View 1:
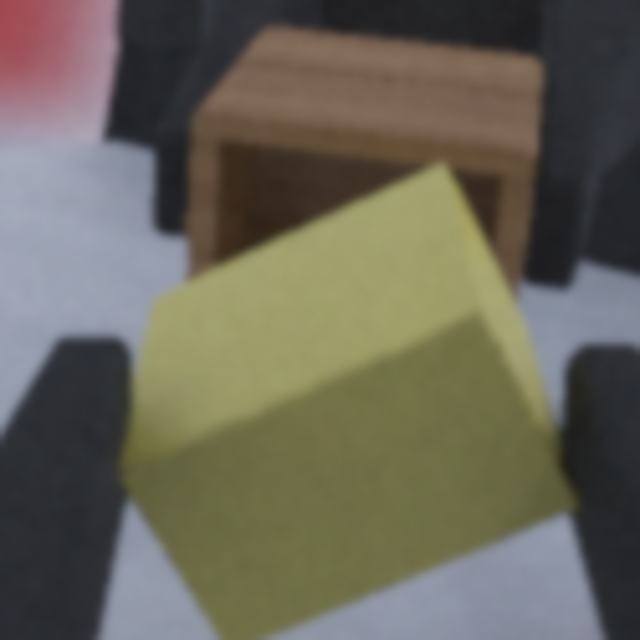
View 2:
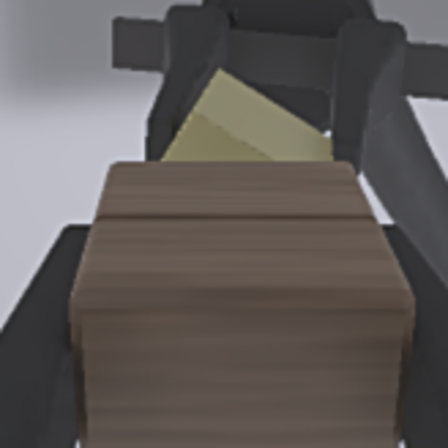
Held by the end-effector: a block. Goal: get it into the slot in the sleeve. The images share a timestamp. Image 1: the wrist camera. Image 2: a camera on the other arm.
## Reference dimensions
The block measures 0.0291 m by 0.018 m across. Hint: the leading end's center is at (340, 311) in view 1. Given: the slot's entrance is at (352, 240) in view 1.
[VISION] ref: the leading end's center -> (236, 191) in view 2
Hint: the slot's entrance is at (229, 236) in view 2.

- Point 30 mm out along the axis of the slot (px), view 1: (301, 375)
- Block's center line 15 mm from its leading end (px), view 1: (344, 394)
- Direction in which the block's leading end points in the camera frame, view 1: [0.00, -0.32, 0.95]
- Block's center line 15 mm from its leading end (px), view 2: (246, 160)
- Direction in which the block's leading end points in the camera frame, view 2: [-0.18, 0.32, -0.93]
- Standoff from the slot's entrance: 22.9 mm
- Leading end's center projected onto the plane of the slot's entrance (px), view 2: (243, 254)
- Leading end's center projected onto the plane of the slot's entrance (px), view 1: (374, 216)

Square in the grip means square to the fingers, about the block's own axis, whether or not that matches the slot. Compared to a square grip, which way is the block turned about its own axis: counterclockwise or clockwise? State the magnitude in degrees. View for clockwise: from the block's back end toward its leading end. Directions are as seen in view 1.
Counterclockwise, 28°

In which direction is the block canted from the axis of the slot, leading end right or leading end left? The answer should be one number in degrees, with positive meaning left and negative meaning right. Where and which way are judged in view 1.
10

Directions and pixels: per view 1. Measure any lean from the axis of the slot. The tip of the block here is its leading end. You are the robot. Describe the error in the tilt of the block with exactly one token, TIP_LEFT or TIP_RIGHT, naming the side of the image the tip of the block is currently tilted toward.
TIP_LEFT

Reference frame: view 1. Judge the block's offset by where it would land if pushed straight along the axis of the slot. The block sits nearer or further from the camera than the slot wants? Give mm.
Nearer, 3.5 mm.

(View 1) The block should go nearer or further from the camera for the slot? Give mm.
Further, 3.5 mm.

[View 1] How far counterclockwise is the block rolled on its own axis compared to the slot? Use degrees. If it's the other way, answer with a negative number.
31
